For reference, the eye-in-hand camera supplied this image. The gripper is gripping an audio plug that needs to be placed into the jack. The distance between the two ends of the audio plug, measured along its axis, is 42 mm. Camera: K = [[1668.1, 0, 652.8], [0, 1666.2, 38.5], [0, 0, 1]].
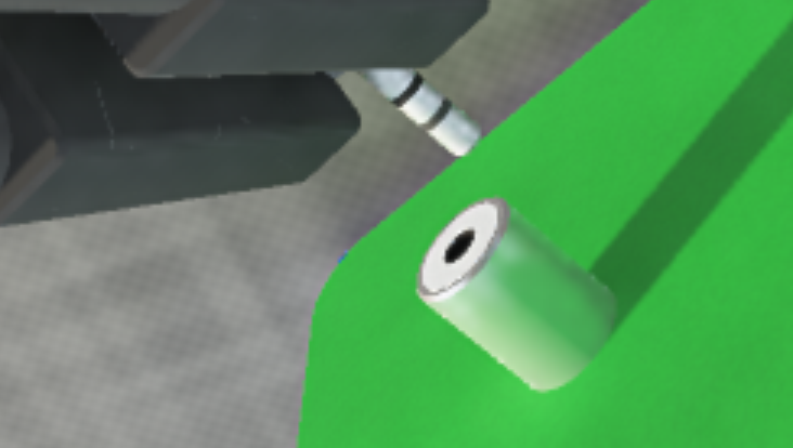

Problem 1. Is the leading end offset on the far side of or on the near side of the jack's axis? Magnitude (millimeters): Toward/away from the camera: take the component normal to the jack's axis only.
1.9 mm to the far side

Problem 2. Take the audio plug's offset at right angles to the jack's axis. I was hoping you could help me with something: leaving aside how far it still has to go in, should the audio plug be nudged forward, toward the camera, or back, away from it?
forward

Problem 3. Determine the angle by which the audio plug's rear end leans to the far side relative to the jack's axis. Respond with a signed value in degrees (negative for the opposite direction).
+5

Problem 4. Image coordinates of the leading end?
(472, 144)

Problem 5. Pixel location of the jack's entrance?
(459, 246)

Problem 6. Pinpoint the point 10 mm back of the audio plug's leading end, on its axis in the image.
(391, 76)

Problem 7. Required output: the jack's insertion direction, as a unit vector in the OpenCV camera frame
[0.65, 0.63, 0.42]

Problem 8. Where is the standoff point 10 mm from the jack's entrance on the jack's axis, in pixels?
(380, 181)

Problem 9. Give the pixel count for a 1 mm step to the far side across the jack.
4.6

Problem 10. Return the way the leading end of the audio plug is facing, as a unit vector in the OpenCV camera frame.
[0.69, 0.64, 0.34]

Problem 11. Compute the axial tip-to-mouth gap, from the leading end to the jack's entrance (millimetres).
4.8

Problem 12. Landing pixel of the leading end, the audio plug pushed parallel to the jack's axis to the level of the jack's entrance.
(508, 176)

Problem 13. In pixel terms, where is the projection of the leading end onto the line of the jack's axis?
(422, 215)
